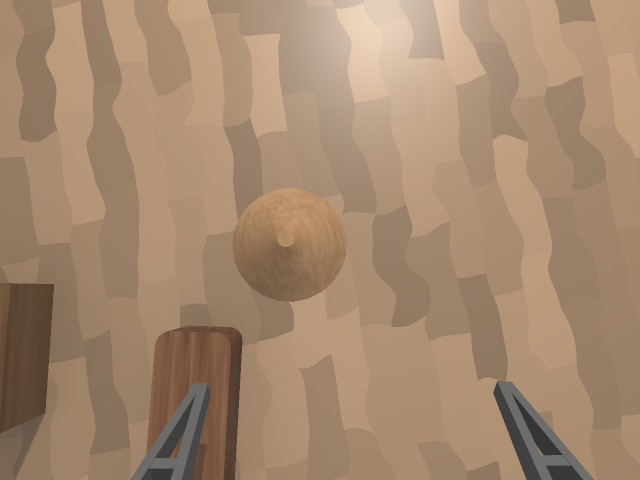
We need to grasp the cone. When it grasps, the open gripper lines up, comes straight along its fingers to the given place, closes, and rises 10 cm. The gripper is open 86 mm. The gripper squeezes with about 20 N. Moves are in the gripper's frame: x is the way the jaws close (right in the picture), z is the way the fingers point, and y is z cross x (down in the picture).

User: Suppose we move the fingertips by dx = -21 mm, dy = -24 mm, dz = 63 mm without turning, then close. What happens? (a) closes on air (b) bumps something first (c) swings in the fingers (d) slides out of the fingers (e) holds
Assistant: d
